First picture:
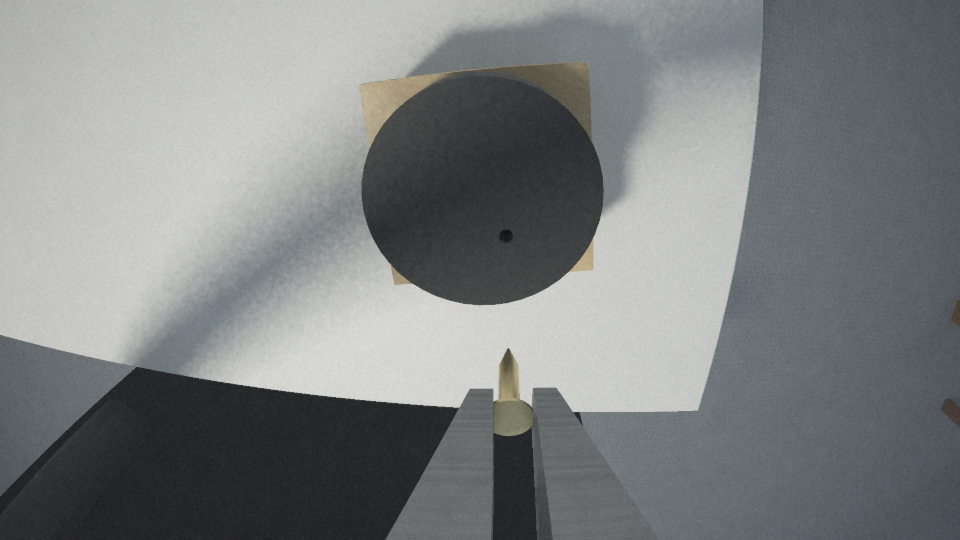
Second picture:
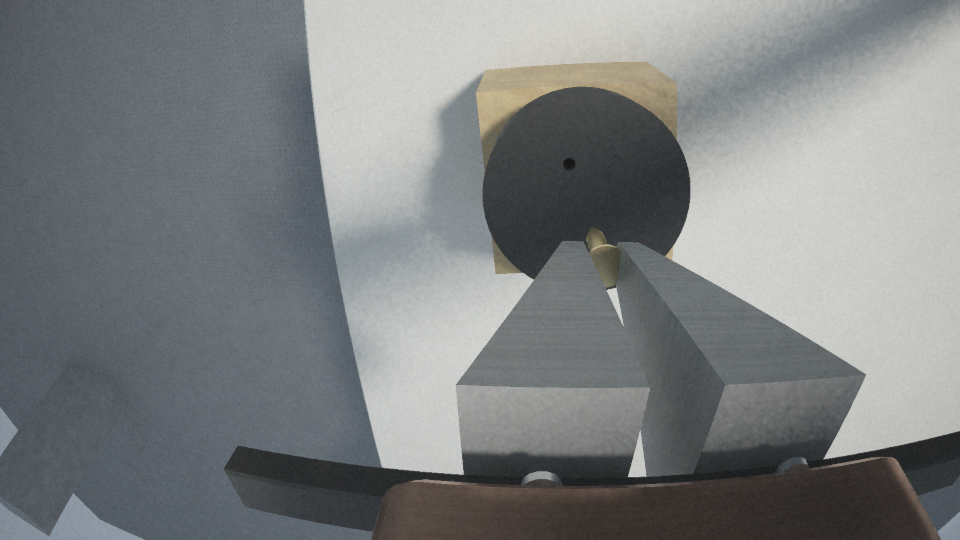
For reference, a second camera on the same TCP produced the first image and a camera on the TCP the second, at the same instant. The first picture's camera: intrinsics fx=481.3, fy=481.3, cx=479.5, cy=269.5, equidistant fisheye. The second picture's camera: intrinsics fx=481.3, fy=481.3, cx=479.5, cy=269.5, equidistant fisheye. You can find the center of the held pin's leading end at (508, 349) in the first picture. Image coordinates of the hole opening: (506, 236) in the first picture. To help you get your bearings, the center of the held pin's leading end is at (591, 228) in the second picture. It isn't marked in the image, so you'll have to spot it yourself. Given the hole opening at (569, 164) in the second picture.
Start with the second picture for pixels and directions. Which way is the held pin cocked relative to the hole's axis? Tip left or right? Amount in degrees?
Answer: Left, 1°
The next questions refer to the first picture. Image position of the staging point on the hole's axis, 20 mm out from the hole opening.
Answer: (507, 255)
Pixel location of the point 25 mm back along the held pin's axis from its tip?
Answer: (509, 408)
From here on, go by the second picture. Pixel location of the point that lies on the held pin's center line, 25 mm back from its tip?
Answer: (603, 261)
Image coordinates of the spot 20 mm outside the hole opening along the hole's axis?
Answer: (572, 175)
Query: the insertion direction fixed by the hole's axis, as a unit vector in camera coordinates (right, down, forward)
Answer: [0.10, -0.45, 0.89]
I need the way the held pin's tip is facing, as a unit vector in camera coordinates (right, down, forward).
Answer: [0.08, -0.44, 0.89]
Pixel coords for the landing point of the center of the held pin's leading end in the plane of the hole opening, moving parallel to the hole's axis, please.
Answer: (571, 164)
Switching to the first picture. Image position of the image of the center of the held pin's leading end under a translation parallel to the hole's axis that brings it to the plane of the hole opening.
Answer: (503, 236)
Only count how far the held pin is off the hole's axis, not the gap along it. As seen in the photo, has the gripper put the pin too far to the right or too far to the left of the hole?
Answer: It has put it too far to the left.
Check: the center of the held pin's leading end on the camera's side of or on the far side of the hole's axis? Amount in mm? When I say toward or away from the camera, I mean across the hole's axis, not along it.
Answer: 0 mm
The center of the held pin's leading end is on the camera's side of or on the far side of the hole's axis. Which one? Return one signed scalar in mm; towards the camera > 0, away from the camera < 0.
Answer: 0
